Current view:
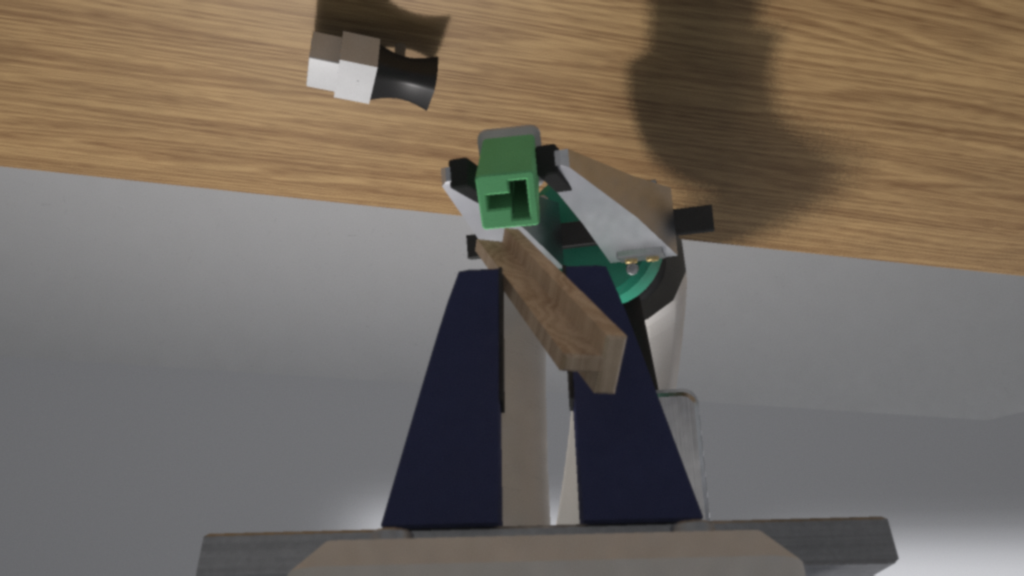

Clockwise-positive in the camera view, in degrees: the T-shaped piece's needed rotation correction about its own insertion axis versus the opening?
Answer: -17.0°

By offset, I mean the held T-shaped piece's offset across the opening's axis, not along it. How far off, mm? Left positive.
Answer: 1.7 mm

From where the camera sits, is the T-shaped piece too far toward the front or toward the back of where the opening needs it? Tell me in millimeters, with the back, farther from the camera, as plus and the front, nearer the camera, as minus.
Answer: +1.6 mm

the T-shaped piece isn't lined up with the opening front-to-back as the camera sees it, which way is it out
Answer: back, away from the camera

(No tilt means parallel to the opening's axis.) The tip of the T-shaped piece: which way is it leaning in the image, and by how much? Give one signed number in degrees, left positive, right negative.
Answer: 13.7°

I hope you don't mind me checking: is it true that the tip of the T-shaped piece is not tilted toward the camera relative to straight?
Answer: Yes

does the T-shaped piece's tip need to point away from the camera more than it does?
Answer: no

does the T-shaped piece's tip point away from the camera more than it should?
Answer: yes
